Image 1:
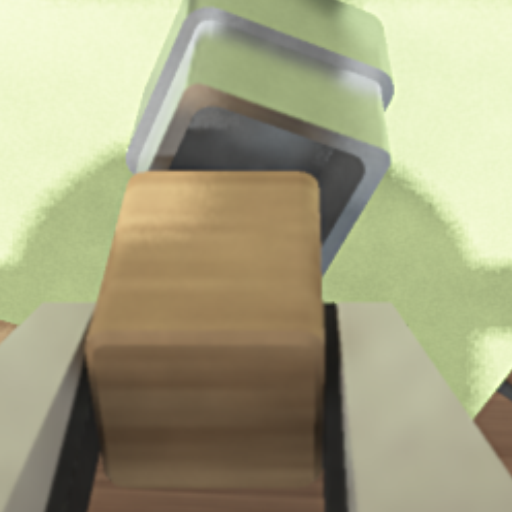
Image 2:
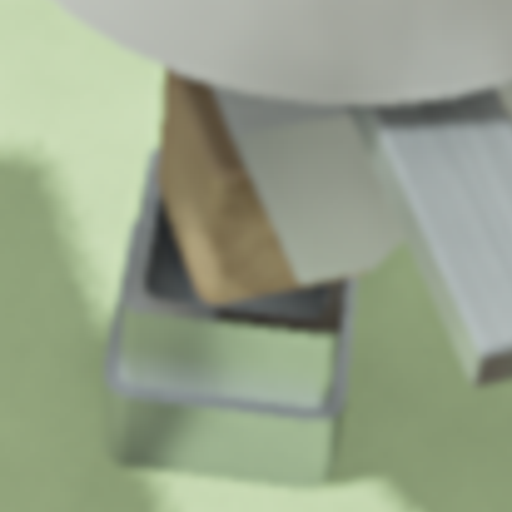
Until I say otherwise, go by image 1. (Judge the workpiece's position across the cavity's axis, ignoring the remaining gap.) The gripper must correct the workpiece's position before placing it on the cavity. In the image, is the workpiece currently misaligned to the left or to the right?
To the left
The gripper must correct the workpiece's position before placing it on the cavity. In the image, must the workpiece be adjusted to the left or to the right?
To the right
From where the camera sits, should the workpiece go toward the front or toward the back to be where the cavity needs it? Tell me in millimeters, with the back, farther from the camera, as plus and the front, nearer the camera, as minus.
-1.6 mm
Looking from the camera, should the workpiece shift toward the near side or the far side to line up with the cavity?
Near side
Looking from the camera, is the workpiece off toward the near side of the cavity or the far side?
Far side
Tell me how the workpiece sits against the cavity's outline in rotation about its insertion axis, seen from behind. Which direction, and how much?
Counterclockwise, 24 degrees
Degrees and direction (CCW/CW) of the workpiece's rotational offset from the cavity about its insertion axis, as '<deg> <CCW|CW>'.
24 CCW
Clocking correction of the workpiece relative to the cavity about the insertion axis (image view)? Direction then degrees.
CW 24 deg
